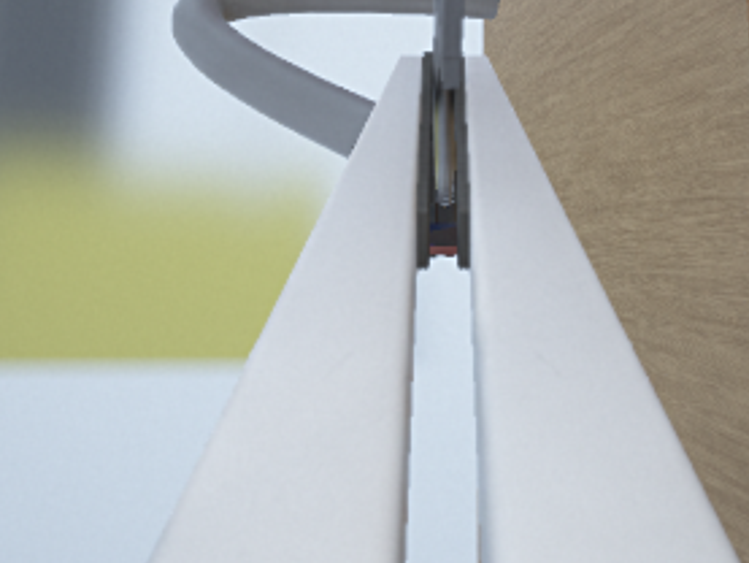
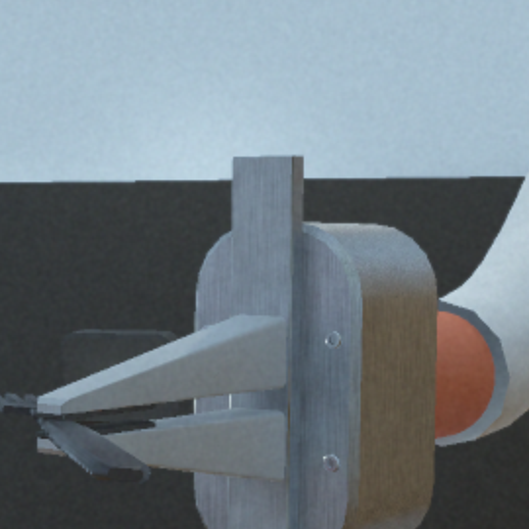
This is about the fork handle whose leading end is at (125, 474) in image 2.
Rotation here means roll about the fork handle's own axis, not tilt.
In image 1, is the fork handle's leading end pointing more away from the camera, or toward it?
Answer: away
